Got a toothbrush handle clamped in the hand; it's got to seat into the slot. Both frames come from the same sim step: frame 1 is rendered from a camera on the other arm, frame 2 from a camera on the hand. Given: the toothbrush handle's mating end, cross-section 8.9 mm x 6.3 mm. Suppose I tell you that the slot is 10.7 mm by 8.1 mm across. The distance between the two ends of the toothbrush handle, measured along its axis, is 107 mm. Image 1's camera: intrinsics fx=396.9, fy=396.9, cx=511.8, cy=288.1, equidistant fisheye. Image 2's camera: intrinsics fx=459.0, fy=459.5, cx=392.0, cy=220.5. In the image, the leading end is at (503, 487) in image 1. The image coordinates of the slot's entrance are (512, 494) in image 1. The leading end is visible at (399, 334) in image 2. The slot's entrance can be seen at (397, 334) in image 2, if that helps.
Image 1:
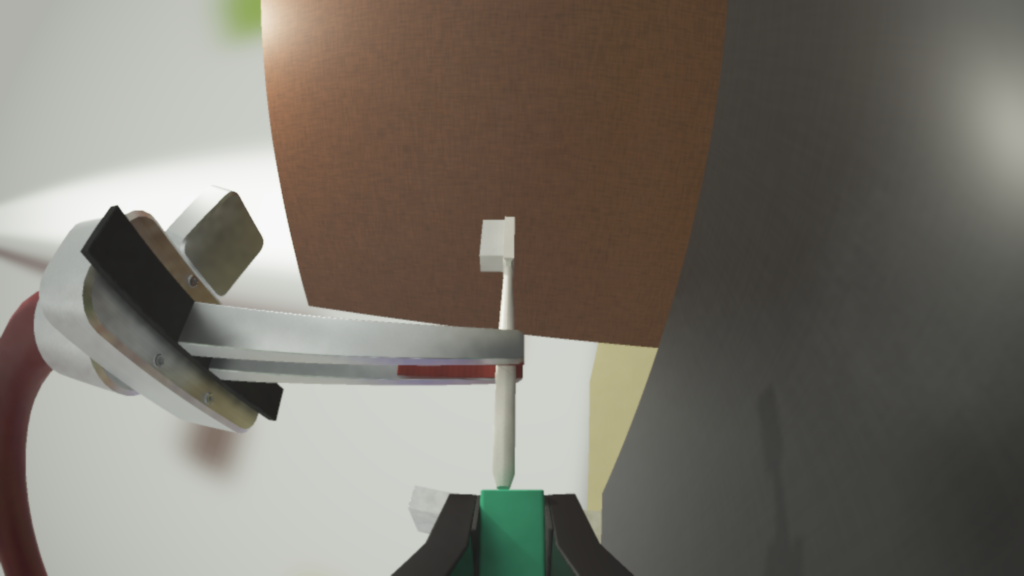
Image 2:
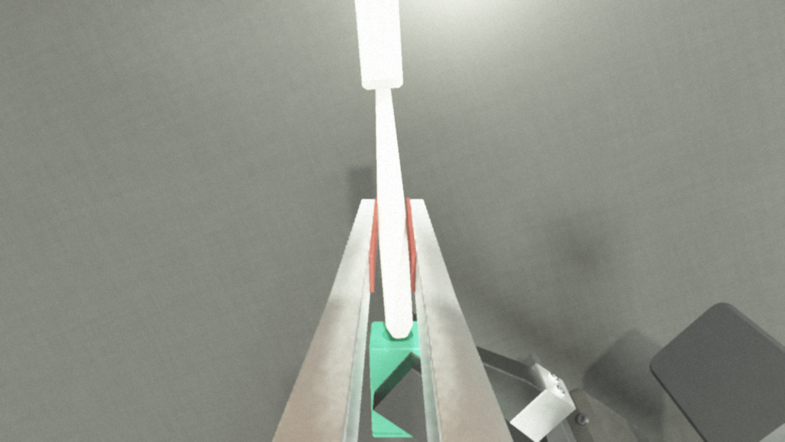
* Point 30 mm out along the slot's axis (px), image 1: (512, 395)
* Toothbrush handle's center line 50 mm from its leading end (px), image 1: (506, 337)
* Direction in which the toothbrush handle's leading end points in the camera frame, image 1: [-0.01, 0.76, -0.65]
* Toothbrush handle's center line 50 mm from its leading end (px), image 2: (390, 193)
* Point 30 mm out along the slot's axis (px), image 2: (397, 255)
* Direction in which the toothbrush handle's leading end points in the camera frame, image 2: [0.06, 0.94, 0.35]
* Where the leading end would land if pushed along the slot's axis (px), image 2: (400, 338)
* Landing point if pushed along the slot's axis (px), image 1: (503, 493)
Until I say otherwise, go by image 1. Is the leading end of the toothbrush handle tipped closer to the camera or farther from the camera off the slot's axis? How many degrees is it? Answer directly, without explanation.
Closer, 3°
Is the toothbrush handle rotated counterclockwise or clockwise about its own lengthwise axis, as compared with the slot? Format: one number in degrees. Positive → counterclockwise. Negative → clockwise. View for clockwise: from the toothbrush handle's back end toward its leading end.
1
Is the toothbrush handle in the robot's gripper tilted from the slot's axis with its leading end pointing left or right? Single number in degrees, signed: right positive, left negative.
-1
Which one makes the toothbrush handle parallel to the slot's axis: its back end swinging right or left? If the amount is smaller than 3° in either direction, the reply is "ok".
ok
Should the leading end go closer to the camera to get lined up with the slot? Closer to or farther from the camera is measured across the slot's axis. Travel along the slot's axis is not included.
No
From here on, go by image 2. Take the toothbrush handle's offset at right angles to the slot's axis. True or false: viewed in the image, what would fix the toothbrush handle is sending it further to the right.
False
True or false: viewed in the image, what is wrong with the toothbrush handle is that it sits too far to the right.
True
